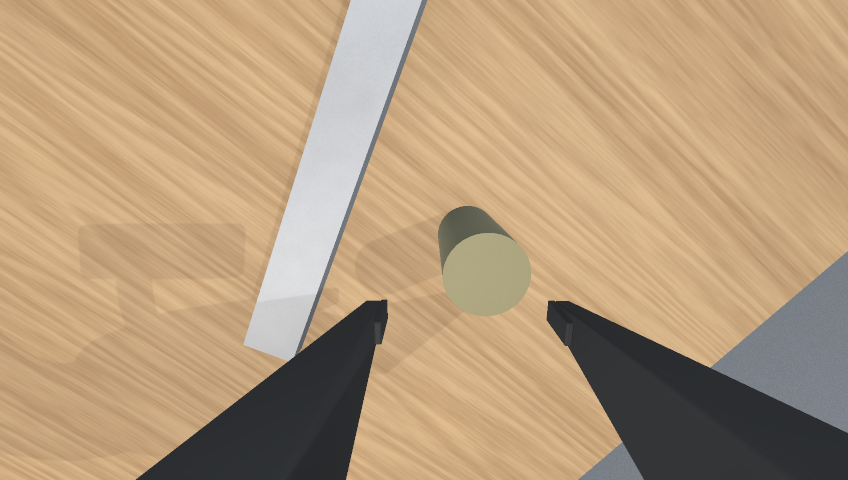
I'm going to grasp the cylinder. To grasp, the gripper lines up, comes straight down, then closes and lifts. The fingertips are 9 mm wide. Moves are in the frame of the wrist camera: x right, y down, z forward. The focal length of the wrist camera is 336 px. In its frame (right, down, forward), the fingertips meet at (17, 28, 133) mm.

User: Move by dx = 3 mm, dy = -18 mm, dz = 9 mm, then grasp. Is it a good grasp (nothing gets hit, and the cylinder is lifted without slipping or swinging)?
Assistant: Yes.

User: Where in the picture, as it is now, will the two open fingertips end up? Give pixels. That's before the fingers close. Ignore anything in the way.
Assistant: (396, 263) and (545, 263)

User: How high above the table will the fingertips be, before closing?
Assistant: 31 mm

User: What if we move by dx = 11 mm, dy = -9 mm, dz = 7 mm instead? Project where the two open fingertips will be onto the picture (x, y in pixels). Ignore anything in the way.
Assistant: (416, 283) and (568, 283)

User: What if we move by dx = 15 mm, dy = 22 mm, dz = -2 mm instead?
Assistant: (425, 365) and (587, 367)
